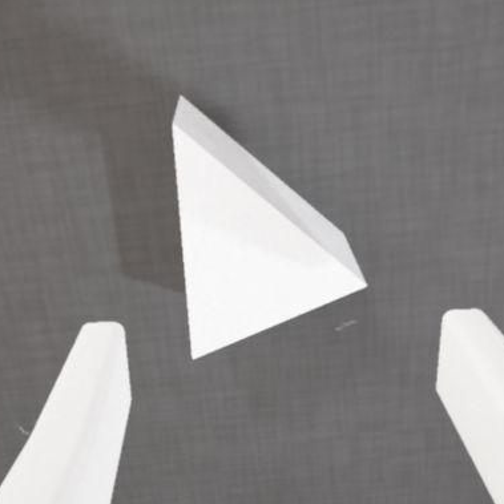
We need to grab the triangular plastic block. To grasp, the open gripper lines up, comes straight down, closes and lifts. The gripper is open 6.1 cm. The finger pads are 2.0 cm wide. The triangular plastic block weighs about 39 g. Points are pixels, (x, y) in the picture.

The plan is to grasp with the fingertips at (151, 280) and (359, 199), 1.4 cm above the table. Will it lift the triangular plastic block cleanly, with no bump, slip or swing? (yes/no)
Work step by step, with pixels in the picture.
Way in: clear.
The fingers overlap it by 1.6 cm from their tips.
Width at the pads: 4.1 cm
Once gripped, the pads press on it about 25° from head-on.
Weight: about 39 g
Center of mass: (243, 234), 0.3 cm horizontally from the middle of where it's gripped
The pads can hold that.
Answer: yes
